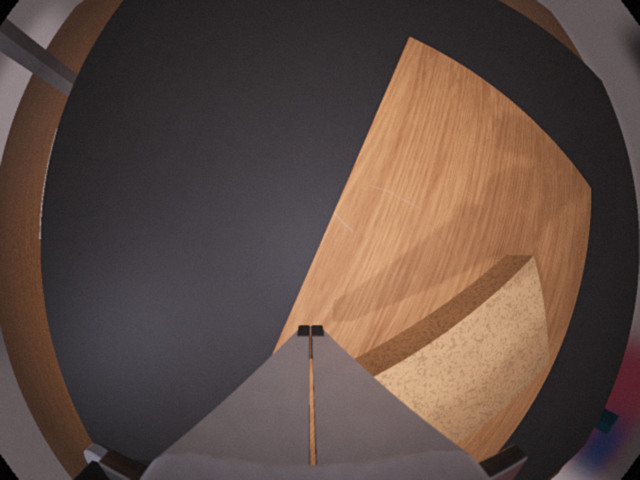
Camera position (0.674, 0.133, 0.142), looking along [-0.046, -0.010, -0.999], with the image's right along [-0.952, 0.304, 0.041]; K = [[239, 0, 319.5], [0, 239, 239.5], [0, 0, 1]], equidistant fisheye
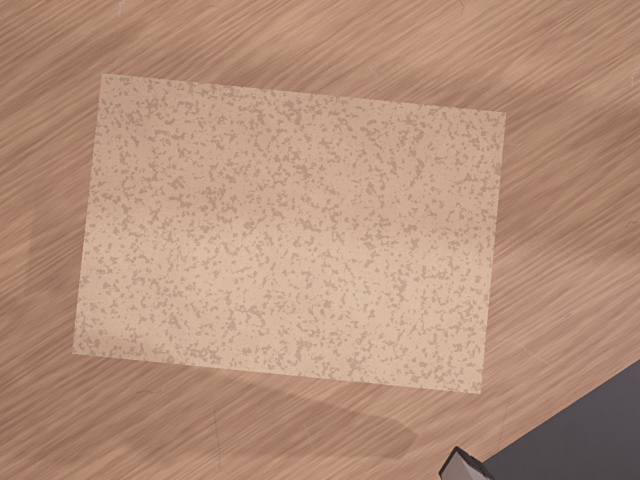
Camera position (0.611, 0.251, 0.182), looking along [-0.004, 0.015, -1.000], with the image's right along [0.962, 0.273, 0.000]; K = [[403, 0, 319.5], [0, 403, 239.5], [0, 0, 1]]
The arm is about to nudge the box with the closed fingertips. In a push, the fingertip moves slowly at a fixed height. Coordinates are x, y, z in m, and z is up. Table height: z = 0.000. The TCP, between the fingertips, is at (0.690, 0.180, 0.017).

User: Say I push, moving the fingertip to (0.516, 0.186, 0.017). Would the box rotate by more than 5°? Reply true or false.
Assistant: false

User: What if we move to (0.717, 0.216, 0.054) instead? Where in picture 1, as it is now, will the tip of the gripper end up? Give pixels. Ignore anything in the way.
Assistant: (280, 438)

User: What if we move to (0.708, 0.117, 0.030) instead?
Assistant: (235, 236)

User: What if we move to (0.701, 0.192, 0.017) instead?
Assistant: (297, 360)

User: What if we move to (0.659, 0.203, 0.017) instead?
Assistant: (374, 353)
